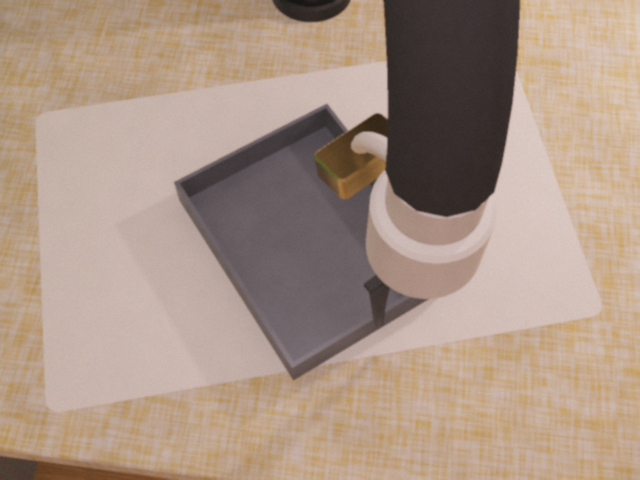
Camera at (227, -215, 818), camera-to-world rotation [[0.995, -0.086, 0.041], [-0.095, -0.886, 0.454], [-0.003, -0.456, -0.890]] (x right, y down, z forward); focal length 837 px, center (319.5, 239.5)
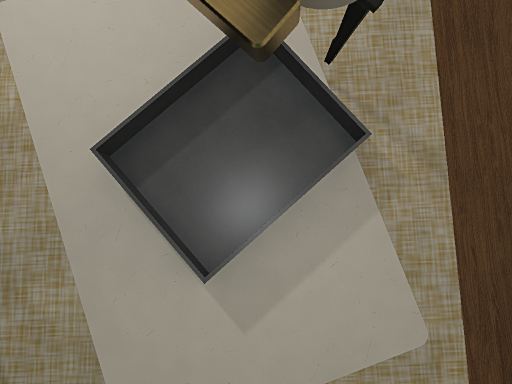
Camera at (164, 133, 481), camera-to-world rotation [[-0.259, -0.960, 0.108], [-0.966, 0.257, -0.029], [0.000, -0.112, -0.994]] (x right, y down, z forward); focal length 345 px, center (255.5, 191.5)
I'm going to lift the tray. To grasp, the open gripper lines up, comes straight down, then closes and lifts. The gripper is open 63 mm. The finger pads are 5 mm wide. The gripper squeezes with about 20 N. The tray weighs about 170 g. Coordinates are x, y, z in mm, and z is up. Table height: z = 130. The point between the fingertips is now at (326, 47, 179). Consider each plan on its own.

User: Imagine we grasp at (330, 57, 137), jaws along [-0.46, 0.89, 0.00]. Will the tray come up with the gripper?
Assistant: Yes

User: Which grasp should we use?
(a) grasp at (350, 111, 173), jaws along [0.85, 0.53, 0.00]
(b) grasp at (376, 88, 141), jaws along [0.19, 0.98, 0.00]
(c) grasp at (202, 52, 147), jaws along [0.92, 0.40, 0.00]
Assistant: (c)

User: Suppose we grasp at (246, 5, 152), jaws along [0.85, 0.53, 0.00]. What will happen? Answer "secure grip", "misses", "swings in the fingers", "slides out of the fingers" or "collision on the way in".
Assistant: misses

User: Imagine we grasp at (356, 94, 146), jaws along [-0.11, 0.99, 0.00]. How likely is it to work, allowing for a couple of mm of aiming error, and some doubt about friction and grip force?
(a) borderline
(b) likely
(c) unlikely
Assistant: c
